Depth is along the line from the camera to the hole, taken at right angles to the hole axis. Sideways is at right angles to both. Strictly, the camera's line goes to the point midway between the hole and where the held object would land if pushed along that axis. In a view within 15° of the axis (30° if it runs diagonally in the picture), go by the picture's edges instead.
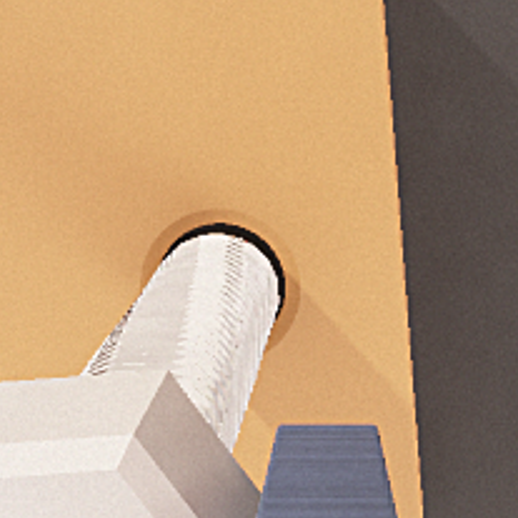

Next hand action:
It's lined up and straight, so push it straight in.
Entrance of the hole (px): (220, 288)
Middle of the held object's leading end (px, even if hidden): (218, 292)
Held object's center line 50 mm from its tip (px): (152, 418)
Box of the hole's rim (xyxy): [155, 224, 285, 350]
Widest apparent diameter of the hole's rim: 130 px
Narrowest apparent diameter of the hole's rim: 124 px
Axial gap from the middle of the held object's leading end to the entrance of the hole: 2.8 mm
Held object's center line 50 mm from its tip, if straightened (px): (152, 420)
